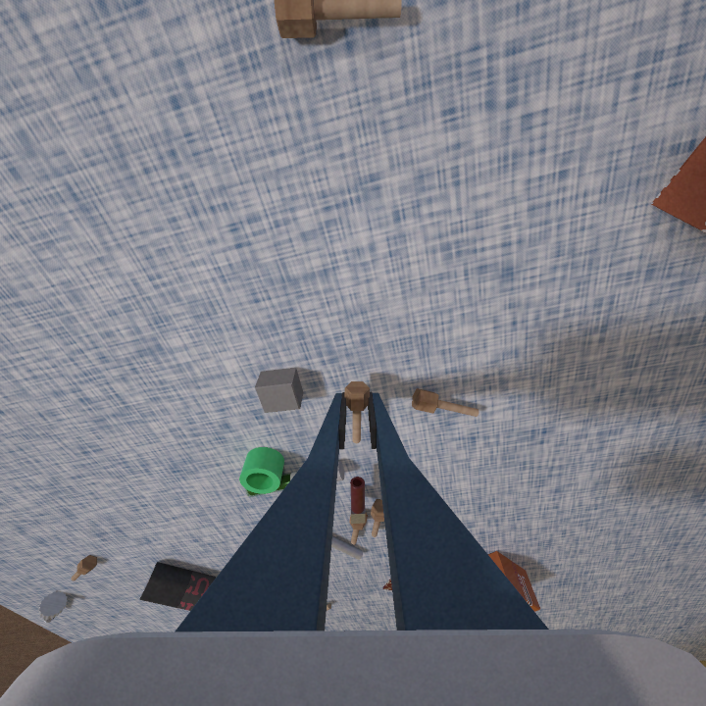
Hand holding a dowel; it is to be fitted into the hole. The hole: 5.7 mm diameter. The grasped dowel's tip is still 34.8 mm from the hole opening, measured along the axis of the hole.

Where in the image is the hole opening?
(357, 482)
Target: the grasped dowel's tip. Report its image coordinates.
(356, 440)
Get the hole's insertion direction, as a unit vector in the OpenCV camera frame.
[0.02, 0.84, 0.55]
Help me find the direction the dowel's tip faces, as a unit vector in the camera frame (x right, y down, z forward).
[0.00, 0.85, 0.53]
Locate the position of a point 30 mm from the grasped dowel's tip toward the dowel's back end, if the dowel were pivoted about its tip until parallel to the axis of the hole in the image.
(355, 397)
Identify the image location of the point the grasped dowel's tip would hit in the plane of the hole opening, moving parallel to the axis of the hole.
(357, 481)
